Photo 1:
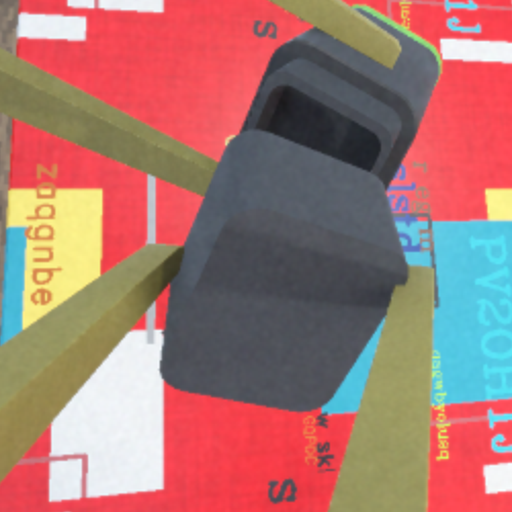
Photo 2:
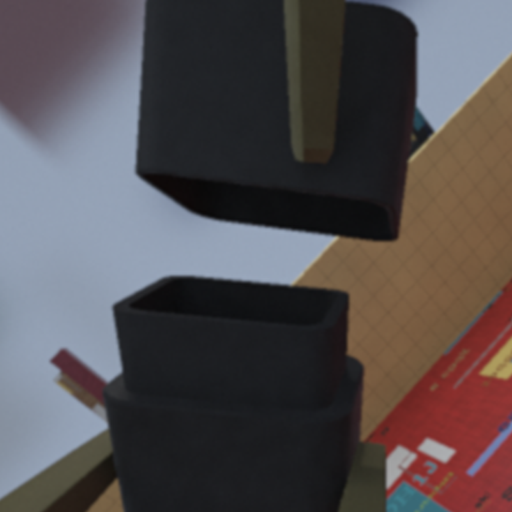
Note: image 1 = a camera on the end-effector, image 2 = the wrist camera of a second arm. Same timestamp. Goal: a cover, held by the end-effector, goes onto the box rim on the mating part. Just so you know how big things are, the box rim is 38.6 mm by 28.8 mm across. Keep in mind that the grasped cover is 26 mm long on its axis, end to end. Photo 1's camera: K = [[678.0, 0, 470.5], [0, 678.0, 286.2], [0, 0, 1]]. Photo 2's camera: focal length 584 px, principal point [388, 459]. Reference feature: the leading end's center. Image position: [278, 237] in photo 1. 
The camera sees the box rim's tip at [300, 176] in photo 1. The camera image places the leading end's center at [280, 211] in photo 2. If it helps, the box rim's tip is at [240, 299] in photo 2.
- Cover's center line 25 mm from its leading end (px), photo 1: [283, 319]
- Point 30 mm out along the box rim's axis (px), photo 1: [257, 231]
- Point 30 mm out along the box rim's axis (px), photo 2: [231, 114]
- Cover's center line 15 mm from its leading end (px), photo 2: [289, 121]
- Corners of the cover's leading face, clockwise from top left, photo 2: [120, 166], [393, 201], [399, 245], [198, 218]
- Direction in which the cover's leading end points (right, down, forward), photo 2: [-0.13, 0.98, 0.16]
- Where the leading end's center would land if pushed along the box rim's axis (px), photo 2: [281, 299]
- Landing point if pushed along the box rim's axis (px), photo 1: [298, 208]
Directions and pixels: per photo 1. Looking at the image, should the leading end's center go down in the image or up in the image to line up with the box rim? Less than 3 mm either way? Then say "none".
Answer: Up
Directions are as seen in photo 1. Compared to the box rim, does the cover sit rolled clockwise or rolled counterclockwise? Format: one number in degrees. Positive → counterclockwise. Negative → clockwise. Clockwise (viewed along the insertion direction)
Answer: -1
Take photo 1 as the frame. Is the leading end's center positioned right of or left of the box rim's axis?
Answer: Left
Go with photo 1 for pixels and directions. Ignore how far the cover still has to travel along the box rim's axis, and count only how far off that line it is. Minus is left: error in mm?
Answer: -1.4 mm
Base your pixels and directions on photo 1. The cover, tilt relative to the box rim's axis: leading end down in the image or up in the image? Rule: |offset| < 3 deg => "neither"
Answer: Up
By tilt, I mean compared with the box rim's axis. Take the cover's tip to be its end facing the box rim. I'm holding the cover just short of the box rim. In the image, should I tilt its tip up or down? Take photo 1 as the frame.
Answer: Down
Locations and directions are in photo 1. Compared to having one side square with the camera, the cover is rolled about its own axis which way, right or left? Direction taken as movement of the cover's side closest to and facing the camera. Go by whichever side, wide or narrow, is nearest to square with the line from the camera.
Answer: Right
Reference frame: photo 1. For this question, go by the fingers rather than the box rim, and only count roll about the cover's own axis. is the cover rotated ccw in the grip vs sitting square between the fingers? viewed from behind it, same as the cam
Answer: no
